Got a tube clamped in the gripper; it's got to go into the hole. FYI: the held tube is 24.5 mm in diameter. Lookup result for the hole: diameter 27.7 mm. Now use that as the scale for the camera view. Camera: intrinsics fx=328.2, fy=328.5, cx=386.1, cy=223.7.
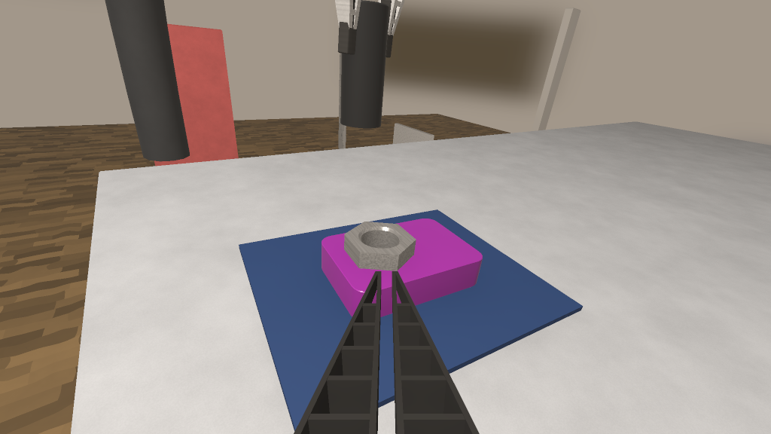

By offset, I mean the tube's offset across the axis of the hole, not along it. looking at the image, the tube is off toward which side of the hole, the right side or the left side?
the left side
